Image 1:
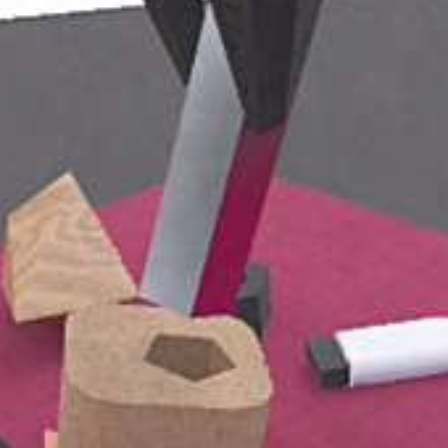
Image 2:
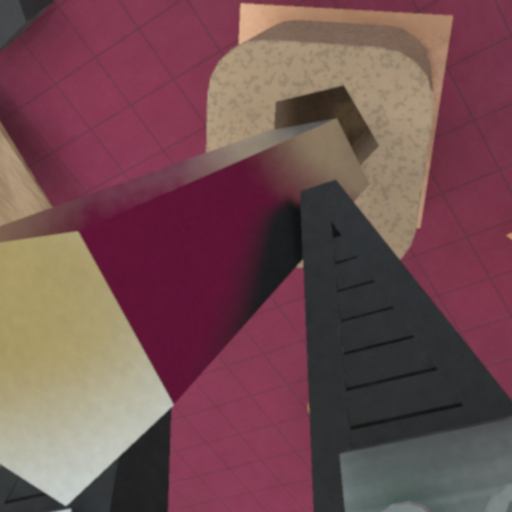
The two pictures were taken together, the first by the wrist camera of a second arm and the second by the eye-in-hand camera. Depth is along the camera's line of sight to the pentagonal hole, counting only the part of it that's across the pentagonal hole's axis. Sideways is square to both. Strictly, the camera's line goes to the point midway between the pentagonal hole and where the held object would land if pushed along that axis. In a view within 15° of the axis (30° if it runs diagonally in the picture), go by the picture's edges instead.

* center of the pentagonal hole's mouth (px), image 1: [188, 355]

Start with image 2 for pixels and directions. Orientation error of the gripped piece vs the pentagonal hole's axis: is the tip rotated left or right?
right

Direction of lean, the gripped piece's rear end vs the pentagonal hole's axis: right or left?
left
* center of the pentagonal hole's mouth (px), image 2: [320, 140]

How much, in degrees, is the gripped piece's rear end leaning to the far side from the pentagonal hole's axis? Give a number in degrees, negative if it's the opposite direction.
-4
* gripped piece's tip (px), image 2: [309, 174]
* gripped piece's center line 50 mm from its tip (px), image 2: [213, 239]
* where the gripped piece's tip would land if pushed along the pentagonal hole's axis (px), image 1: [176, 354]

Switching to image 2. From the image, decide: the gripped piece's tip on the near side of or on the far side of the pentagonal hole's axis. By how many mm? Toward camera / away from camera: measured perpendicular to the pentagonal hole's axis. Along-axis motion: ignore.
far side, 2.6 mm

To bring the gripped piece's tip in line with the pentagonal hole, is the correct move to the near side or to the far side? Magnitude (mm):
near side, 2.6 mm
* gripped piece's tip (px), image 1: [184, 300]
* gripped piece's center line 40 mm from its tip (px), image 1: [234, 110]
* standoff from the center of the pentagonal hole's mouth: 13.5 mm
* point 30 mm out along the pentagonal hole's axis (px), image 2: [297, 186]

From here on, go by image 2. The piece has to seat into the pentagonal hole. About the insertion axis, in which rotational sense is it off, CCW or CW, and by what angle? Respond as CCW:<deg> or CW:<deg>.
CW:2

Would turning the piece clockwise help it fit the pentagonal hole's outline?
No.
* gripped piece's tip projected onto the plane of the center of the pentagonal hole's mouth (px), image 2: [318, 154]

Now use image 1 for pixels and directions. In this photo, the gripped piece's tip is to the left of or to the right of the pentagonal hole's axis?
left
